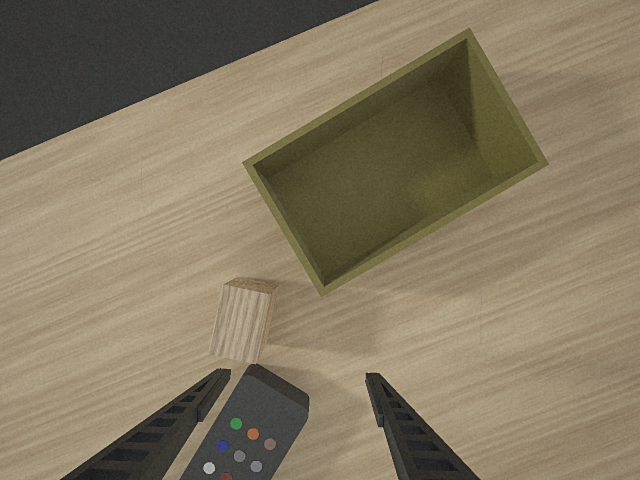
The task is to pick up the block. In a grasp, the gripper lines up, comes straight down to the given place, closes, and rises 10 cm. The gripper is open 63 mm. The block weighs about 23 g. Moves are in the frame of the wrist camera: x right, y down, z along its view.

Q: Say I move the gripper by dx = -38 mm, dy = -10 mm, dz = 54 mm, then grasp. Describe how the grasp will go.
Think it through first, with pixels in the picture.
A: Open fingertips: (194, 322) and (293, 325)
Their height above the table: 11 mm
Way in: clear.
The fingers overlap it by 23 mm from their tips.
Width at the pads: 28 mm
Once gripped, the pads press on it about 10° from head-on.
Weight: about 23 g
Center of mass: (246, 316), 6 mm horizontally from the middle of where it's gripped
The pads can hold that.
Answer: It's held firmly, and lifts cleanly.

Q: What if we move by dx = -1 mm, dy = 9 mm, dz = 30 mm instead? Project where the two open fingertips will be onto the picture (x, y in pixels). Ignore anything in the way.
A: (242, 368) and (355, 371)

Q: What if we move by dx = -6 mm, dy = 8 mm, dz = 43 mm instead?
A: (240, 358) and (345, 361)

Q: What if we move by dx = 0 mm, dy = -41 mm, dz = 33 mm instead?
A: (246, 278) and (357, 281)
